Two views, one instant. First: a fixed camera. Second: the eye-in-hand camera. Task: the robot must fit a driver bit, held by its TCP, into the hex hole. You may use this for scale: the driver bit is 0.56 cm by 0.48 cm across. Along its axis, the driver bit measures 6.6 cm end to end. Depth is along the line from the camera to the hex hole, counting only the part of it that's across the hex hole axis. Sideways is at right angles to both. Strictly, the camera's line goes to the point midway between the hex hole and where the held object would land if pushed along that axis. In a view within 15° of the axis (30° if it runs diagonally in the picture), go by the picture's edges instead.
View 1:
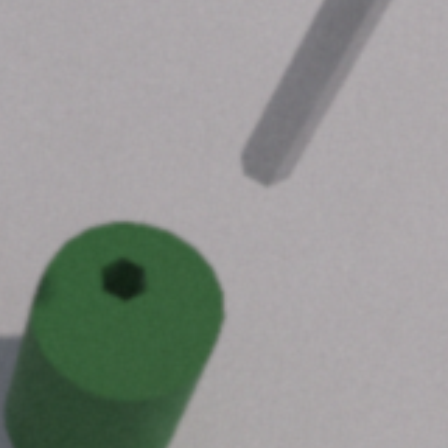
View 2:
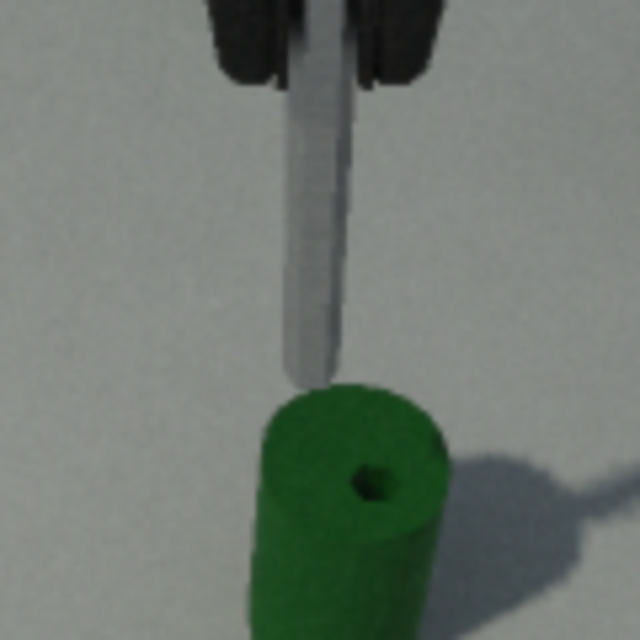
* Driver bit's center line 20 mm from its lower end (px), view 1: [332, 43]
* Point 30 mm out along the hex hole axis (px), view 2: [405, 291]
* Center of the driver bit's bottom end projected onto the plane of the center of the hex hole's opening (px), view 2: [294, 522]
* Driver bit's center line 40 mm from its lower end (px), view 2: [320, 105]
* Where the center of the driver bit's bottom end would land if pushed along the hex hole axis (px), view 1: [217, 274]

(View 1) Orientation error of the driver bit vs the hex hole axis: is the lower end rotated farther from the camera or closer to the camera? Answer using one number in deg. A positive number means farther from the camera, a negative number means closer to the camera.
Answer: -9

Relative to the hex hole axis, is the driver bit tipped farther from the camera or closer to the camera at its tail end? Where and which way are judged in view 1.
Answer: Farther

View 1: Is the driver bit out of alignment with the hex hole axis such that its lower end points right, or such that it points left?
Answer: Left
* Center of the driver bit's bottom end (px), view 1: [263, 168]
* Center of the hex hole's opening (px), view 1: [123, 279]

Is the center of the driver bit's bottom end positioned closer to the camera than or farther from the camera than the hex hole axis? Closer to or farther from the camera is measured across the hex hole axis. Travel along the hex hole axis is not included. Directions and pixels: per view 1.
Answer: Farther

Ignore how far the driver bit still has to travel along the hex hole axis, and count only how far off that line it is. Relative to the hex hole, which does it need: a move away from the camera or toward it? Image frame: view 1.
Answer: toward
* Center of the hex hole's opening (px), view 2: [375, 483]
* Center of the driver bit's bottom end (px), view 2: [310, 371]
